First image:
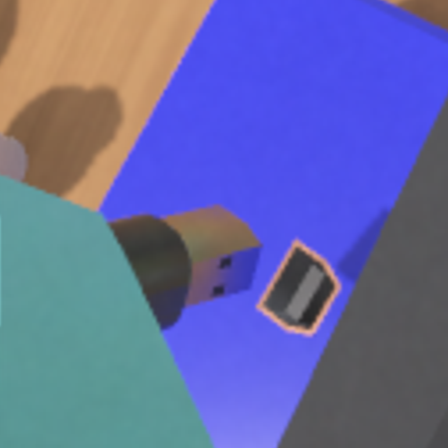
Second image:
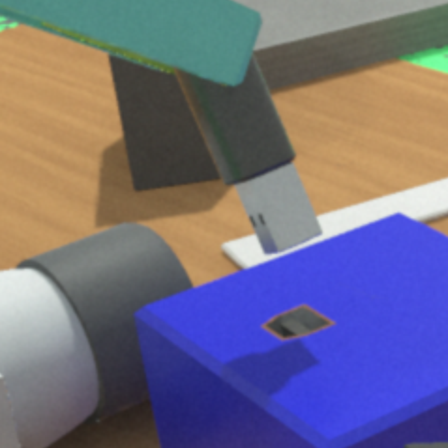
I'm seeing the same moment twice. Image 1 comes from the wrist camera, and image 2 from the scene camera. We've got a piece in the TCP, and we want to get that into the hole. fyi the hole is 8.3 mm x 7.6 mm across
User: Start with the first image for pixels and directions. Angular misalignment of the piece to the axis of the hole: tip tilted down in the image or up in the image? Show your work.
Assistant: Tip at [234, 250]
10 mm back along its center line: [170, 267]
If it were straight, that would be at [179, 230]
The difference has a component of 37.5 px down in the image
At about 9.42 px/mm, that's 37.5 / 9.42 = 4.0 mm
Its back end leans asin(4.0 / 10) = 24° that way, so its tip points up in the image
=> up
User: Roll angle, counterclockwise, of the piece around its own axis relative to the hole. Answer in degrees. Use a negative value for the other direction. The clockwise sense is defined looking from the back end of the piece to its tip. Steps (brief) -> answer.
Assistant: Across its tip, its midline runs from [226, 281] to [243, 219]
Matched to the hole, that would run from [226, 281] to [243, 219]
So it's rolled about 0°
=> 0
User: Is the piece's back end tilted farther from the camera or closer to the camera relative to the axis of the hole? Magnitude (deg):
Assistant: farther, 1°
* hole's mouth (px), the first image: [301, 291]
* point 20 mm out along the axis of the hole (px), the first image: [196, 256]
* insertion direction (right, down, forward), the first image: [0.70, 0.28, 0.66]
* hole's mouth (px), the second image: [296, 323]
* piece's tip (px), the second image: [292, 245]
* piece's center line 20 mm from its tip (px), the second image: [240, 123]
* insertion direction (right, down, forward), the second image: [0.06, 0.91, 0.40]
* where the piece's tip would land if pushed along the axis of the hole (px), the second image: [305, 326]
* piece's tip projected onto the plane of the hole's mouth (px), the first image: [306, 276]
